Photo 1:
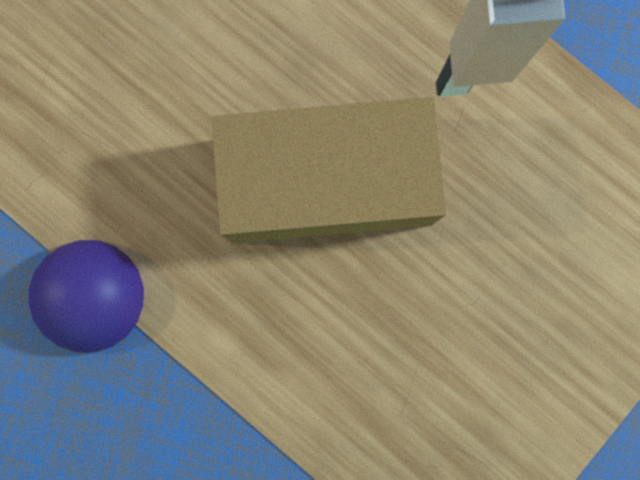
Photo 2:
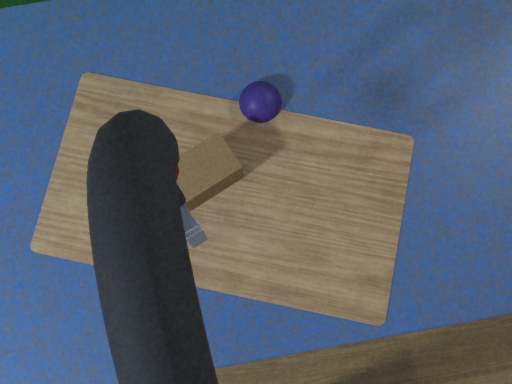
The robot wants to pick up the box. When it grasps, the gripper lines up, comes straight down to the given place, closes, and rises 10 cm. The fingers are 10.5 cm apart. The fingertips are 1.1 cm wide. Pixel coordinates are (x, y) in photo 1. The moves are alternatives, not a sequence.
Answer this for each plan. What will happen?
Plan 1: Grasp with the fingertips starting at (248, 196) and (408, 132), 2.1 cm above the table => A finger hits the box on the way in.
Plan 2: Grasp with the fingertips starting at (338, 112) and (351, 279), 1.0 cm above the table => It's held firmly, and lifts cleanly.
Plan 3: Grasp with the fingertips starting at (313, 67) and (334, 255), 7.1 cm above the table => The fingers miss it, and close on air.
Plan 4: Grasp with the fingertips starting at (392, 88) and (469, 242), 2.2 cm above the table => It slips out as the fingers close.
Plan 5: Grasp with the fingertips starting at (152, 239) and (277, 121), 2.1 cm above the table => A finger hits the box on the way in.
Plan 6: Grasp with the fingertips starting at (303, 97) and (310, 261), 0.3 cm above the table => It's held firmly, and lifts cleanly.
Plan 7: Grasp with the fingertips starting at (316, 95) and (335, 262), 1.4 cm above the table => It's held firmly, and lifts cleanly.
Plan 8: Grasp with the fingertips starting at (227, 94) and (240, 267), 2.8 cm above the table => It's held firmly, and lifts cleanly.
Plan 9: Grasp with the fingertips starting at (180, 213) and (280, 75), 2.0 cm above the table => It slips out as the fingers close.
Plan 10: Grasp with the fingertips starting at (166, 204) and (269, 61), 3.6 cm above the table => It slips out as the fingers close.
